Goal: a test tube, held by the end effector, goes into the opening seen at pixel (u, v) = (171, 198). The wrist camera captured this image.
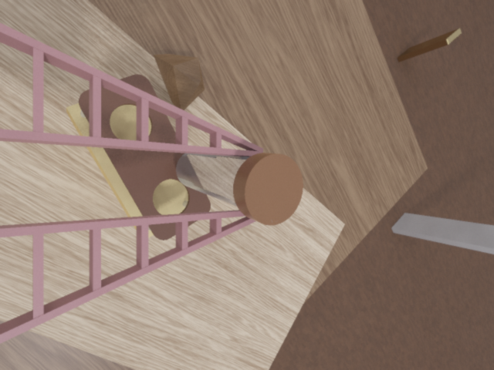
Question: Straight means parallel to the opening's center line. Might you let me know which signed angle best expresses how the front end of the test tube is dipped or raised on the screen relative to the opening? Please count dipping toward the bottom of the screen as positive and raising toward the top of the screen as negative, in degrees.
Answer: -8°
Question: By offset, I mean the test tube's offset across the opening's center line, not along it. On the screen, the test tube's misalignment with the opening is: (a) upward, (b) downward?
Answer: (a) upward
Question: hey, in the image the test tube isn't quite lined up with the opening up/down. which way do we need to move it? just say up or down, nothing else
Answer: down
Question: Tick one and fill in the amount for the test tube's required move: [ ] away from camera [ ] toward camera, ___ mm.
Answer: Toward camera, 9.8 mm
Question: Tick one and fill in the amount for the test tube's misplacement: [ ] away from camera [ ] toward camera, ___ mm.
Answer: Away from camera, 9.8 mm
